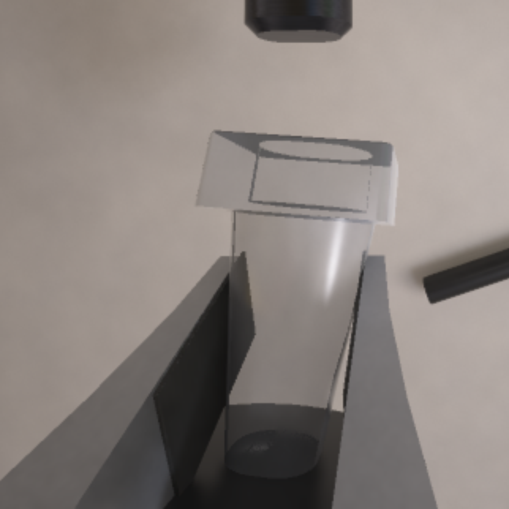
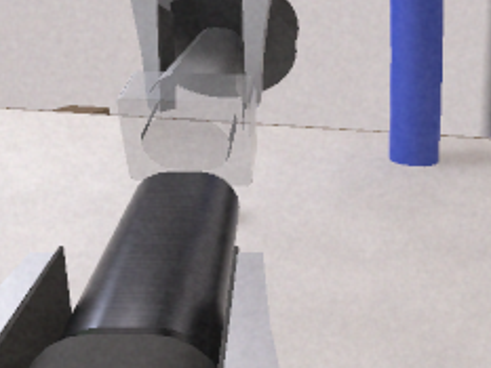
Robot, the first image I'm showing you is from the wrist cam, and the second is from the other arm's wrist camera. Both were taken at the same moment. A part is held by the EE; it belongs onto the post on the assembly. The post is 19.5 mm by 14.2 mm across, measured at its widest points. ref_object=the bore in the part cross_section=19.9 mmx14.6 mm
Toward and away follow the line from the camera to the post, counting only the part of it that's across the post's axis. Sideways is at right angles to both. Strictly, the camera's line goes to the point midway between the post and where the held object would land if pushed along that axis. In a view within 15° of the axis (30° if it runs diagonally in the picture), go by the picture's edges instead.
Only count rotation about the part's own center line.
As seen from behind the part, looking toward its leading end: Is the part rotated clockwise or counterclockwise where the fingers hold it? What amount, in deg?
2 degrees counterclockwise

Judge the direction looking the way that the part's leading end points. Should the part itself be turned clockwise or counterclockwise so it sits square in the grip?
clockwise
